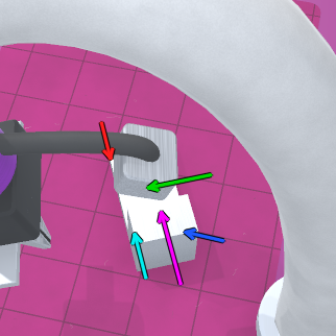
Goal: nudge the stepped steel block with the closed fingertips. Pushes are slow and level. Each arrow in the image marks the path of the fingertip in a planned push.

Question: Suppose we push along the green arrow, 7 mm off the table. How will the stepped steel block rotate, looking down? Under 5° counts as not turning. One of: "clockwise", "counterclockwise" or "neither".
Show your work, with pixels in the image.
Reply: The push goes from (210, 174) to (148, 187).
In the image, it goes mostly left.
The center of mass is at (155, 216). Projected to the push's height, it's at (155, 223).
The push's line passes above the center of mass.
Pushing left, above the center of mass, turns it counterclockwise.
Answer: counterclockwise
